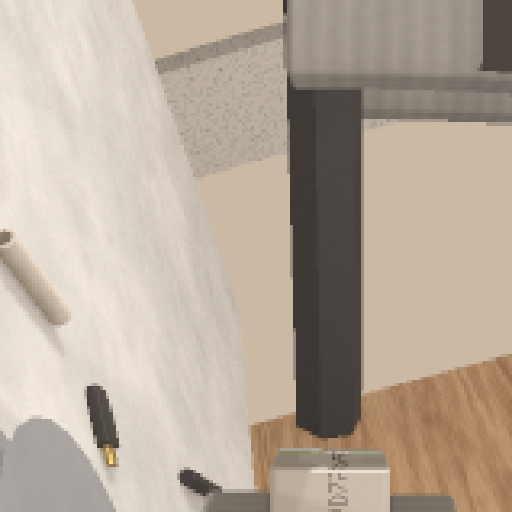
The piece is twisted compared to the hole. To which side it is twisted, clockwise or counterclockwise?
Clockwise
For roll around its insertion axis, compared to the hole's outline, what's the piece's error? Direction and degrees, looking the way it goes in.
Clockwise 13°
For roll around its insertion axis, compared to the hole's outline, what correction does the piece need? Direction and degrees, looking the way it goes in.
Counterclockwise 13°
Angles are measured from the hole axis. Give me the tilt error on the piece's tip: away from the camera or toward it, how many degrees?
Away from the camera, 23°
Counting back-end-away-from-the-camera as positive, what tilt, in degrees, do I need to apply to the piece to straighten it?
23 degrees
